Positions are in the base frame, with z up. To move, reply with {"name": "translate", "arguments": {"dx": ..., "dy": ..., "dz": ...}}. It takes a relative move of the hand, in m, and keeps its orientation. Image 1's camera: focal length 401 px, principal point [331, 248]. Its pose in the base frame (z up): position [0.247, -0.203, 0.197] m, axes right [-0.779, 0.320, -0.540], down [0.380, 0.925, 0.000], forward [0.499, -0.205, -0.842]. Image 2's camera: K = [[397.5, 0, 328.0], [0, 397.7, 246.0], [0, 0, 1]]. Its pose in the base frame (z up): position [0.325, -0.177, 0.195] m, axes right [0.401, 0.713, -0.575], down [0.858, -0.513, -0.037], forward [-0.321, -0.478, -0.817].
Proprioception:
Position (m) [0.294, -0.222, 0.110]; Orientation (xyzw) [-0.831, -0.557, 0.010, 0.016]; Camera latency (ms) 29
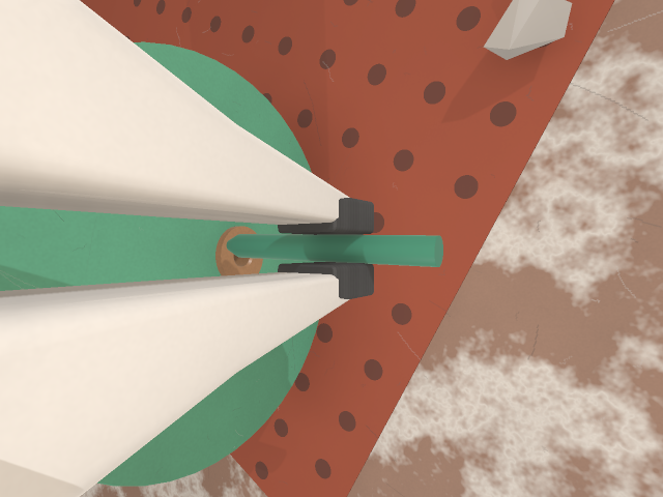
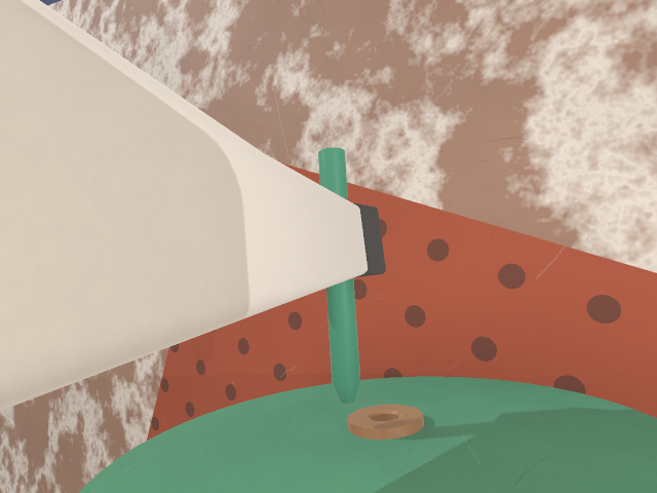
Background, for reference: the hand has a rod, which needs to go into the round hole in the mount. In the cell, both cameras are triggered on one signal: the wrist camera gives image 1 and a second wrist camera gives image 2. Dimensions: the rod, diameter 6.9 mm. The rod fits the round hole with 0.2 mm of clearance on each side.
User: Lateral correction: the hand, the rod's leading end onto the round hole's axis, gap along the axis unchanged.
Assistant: {"name": "translate", "arguments": {"dx": 0.001, "dy": 0.003, "dz": -0.011}}

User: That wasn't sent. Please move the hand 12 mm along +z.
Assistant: {"name": "translate", "arguments": {"dx": 0.000, "dy": 0.000, "dz": 0.012}}
